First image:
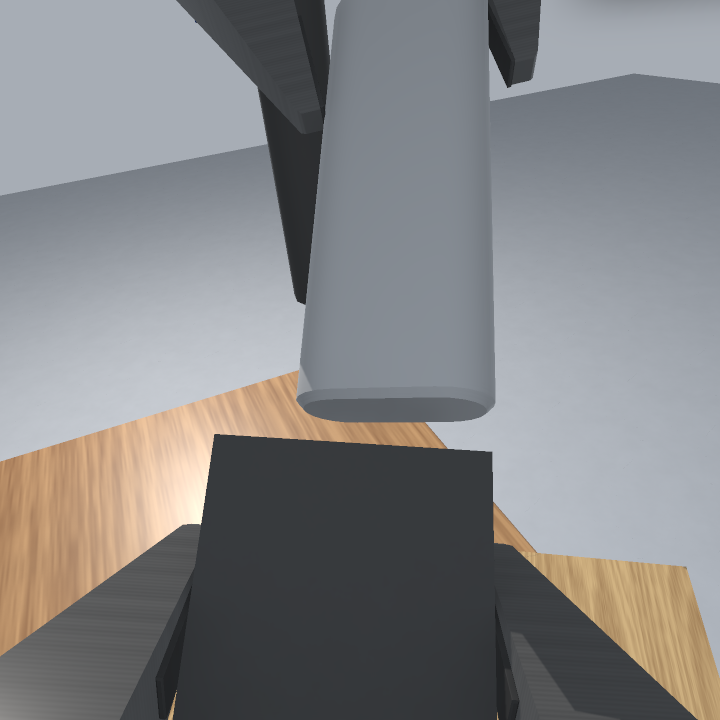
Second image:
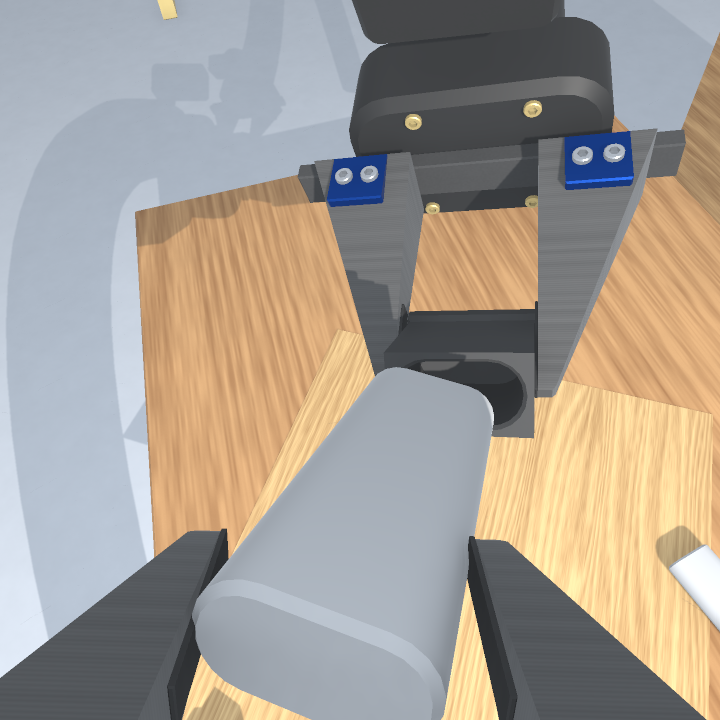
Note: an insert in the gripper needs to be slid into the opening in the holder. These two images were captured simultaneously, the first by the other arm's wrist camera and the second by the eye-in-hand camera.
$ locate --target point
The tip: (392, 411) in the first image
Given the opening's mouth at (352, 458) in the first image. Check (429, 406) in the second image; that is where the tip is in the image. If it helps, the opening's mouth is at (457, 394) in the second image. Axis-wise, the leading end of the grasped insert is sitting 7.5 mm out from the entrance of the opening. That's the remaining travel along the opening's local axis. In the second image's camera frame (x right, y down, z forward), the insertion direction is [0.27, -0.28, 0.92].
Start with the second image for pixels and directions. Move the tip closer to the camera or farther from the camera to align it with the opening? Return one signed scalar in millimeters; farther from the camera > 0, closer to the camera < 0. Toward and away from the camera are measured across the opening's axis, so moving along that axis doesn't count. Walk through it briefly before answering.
The second image: tip at (429, 406), opening at (457, 394)
The first image: tip at (392, 411), opening at (352, 458)
Let g be the gap along the axis, d the offset away from the second image's camera, and s the offset to the right in the second image
s ≈ -5.1 mm
In the second image it looks 4.6 mm out along the axis: 0.36 g + 0.93 d + 0.04 s = 4.6
In the first image it looks 7.3 mm out along the axis: 0.98 g - 0.17 d - 0.07 s = 7.3
Solving: g = 7.5 mm, d = 2.3 mm
So: -2.3
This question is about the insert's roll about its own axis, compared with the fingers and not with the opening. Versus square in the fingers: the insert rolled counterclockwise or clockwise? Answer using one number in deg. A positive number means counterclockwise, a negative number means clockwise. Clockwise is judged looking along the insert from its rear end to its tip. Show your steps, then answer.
Across its tip, its midline runs from (374, 389) to (487, 423)
Square in the fingers, that would run from (373, 398) to (489, 414)
So it's rolled about 10° clockwise
So: -10
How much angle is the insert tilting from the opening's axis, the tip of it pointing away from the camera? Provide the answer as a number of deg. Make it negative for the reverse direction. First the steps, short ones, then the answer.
If it were straight, the insert would be seen about 23° from end-on
It's seen about 23° from end-on
Its rear end leans 23 - 23 = 0°
So: 0
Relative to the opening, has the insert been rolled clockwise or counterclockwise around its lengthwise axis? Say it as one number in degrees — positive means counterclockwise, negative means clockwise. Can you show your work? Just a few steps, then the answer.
Across its tip, its midline runs from (374, 389) to (487, 423)
Matched to the opening, that would run from (373, 404) to (489, 407)
So it's rolled about 16° clockwise
So: -16
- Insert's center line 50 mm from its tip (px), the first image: (404, 139)
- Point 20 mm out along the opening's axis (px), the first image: (360, 331)
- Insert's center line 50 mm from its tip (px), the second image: (378, 519)
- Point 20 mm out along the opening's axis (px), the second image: (446, 426)
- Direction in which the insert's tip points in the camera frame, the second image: [0.27, -0.28, 0.92]
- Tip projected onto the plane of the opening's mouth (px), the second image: (434, 395)
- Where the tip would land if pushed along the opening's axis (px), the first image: (390, 461)
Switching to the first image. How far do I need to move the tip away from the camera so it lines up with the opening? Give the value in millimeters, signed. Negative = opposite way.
-0.4
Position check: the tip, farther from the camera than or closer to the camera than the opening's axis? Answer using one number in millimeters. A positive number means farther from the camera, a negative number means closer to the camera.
+0.4
